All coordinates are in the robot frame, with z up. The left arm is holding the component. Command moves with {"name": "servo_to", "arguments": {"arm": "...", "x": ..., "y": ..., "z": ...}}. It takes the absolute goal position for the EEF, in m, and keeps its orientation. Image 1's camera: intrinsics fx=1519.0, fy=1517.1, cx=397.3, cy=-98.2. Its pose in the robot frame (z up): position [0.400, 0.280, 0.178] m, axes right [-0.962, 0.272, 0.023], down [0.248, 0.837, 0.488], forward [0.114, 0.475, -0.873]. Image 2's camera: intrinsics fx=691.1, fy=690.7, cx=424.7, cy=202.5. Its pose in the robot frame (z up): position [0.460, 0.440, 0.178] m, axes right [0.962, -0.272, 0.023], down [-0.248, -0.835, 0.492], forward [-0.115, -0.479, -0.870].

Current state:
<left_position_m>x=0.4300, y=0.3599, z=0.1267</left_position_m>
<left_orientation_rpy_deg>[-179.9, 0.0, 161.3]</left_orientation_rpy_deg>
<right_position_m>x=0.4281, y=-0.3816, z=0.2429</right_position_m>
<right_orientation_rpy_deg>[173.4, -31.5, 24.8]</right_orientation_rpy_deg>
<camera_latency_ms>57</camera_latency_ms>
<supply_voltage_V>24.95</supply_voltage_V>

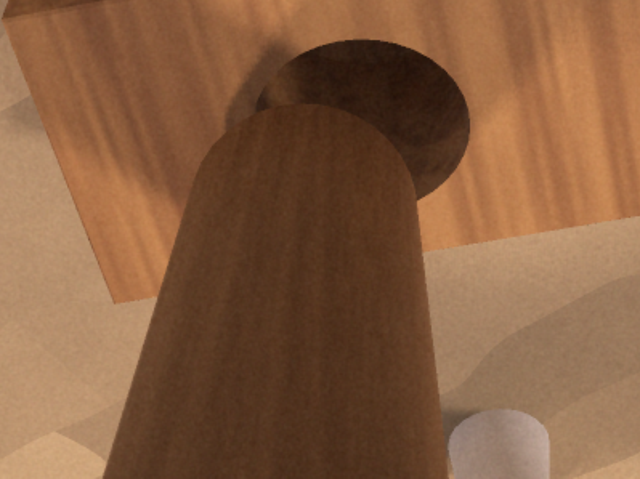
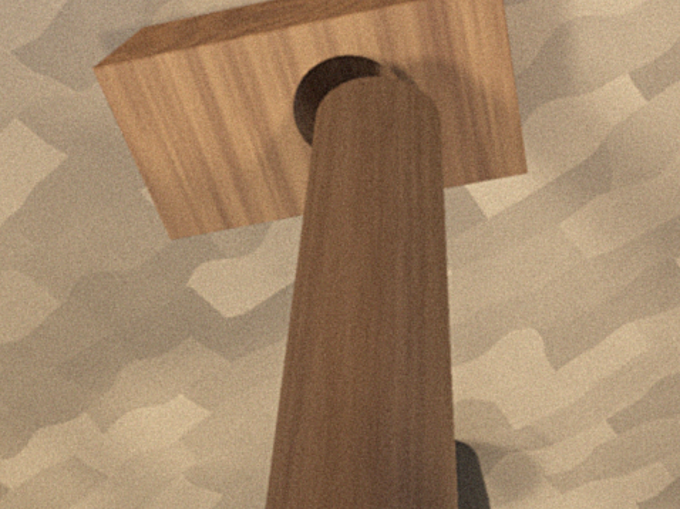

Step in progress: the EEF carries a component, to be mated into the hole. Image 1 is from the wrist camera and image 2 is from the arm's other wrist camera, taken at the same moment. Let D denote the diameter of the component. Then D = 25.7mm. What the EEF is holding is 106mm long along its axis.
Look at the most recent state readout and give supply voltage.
24.95 V
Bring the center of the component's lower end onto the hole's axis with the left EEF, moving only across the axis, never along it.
{"name": "servo_to", "arguments": {"arm": "left", "x": 0.4229, "y": 0.3592, "z": 0.1267}}
